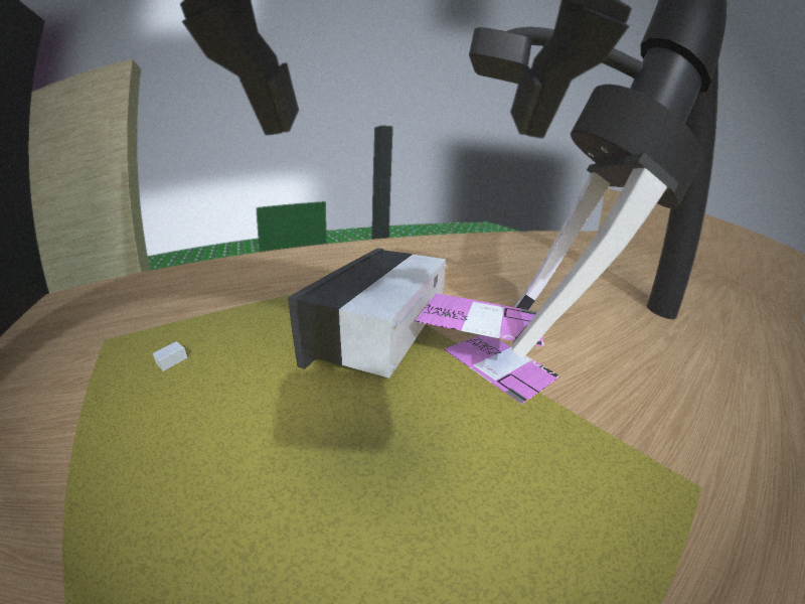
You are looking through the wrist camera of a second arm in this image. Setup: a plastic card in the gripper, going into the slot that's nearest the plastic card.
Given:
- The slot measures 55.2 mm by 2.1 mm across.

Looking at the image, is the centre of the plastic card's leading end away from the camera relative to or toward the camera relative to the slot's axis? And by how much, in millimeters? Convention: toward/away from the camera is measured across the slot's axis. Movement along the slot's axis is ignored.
Unclear from this view: somewhere between 4.0 mm away and 16.0 mm away. A closer look or another angle would help.

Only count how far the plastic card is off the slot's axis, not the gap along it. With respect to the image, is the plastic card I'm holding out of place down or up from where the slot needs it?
up

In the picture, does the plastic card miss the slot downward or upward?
It misses upward in the picture.

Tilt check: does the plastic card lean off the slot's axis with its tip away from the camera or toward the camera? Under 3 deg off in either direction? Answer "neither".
neither

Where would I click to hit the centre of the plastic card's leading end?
(426, 305)

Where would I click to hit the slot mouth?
(412, 308)

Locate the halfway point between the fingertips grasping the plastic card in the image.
(519, 327)

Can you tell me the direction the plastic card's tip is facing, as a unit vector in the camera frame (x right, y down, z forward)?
[-0.94, -0.18, 0.30]

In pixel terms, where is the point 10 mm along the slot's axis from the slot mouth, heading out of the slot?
(425, 311)

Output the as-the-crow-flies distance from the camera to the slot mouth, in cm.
22.9 cm

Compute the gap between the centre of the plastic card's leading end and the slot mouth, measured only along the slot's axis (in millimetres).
8.3 mm

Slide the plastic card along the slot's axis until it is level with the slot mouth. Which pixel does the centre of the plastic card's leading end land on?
(415, 303)

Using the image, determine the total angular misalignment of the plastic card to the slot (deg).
0 deg
